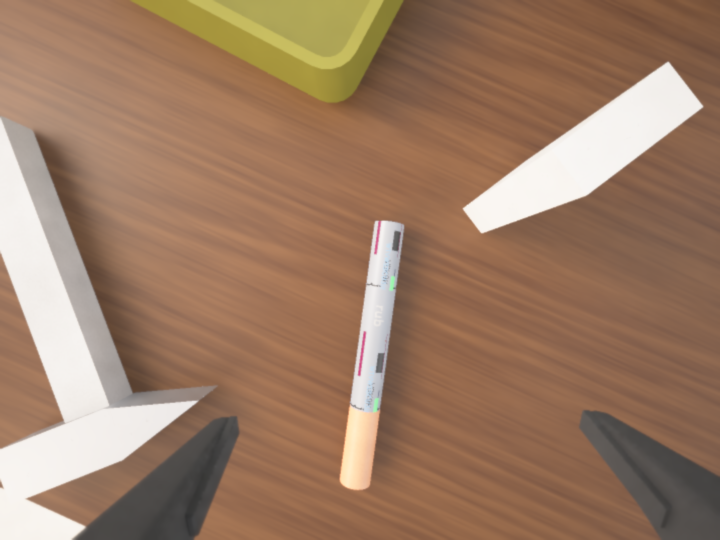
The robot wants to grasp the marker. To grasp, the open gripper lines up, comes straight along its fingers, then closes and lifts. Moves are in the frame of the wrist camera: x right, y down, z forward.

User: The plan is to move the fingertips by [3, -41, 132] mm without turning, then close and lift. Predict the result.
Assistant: It's held firmly, and lifts cleanly.

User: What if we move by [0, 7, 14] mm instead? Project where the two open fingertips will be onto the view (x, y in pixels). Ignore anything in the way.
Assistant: [257, 427] and [545, 422]

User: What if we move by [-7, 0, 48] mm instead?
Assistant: [263, 365] and [475, 362]

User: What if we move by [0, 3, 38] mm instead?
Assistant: [278, 383] and [507, 379]
